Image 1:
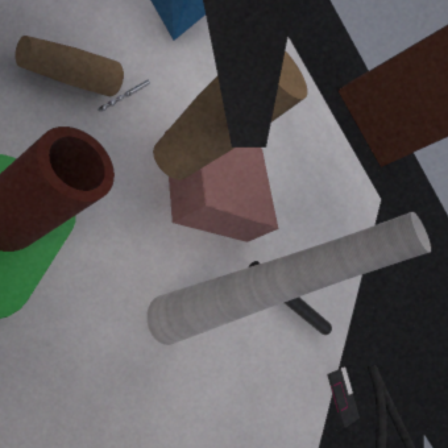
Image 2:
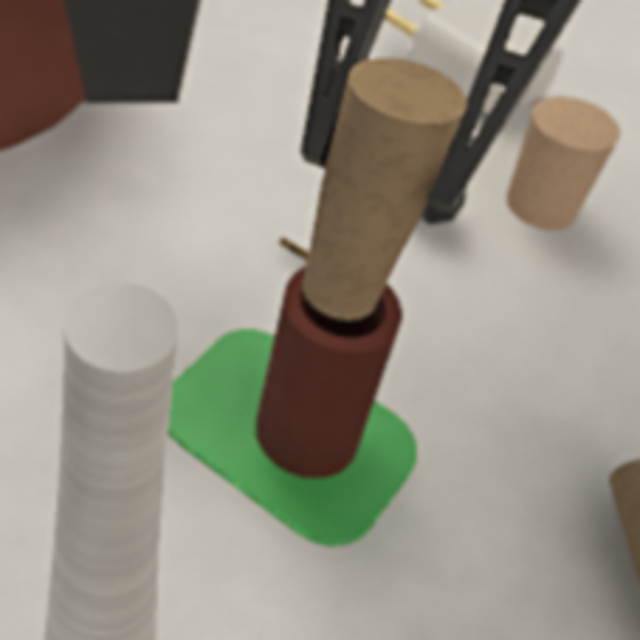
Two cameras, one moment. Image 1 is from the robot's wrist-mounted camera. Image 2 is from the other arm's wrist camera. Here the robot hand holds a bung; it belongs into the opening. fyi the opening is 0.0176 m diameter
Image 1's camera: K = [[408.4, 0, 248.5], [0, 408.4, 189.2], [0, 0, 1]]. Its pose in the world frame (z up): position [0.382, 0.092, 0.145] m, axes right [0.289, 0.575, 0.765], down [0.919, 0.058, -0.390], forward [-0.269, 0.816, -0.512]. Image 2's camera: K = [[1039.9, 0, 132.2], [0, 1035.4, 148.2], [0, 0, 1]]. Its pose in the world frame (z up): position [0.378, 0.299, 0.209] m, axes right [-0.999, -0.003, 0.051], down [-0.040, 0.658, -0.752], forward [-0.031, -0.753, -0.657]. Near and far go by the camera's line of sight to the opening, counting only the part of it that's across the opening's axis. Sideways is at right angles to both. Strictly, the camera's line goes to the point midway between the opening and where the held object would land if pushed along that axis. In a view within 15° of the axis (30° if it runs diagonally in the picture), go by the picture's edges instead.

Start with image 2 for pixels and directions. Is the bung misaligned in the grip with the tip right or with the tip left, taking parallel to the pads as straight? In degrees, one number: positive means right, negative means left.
-2

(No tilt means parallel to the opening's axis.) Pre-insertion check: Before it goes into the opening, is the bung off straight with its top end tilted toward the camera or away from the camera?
Its top end is tilted 6° away from the camera.

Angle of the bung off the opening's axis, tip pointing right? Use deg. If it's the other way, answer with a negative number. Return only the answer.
-2

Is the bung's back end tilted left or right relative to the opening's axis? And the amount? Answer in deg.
2° right

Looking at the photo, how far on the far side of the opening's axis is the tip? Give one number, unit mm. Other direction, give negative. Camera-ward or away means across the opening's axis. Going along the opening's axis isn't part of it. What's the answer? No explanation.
-17

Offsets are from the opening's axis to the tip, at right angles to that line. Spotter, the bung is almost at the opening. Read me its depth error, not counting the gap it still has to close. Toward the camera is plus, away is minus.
+17 mm
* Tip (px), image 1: [172, 159]
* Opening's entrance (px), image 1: [78, 163]
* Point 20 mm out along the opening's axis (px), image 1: [119, 131]
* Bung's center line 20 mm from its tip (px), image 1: [216, 122]
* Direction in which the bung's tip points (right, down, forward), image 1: [-0.70, 0.46, 0.55]
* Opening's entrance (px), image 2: [342, 304]
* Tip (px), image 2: [339, 292]
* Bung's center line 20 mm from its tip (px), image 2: [367, 207]
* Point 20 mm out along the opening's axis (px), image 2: [362, 235]
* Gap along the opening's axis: 21 mm
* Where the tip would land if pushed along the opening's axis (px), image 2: [318, 366]
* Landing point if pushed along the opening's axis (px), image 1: [127, 188]
